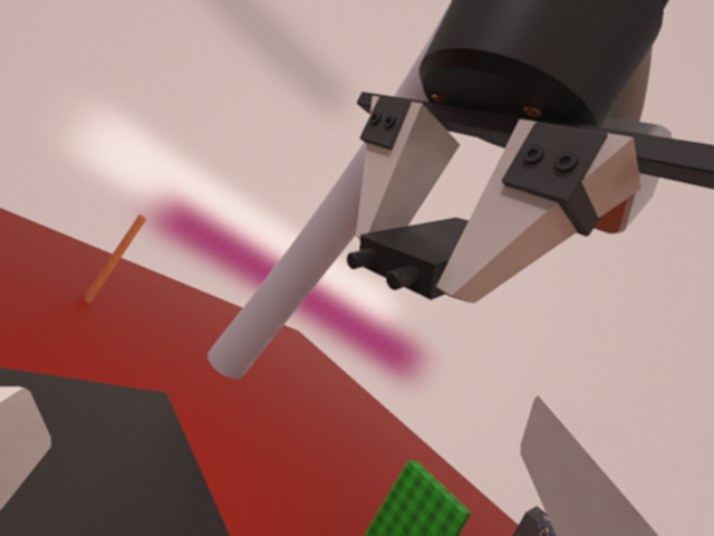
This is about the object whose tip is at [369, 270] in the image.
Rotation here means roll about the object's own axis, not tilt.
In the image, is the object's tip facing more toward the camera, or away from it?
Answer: Toward
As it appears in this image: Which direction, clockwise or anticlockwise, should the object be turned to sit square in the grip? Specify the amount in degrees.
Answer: Clockwise, 7 degrees
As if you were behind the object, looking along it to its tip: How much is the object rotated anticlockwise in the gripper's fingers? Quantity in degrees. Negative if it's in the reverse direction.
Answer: -7
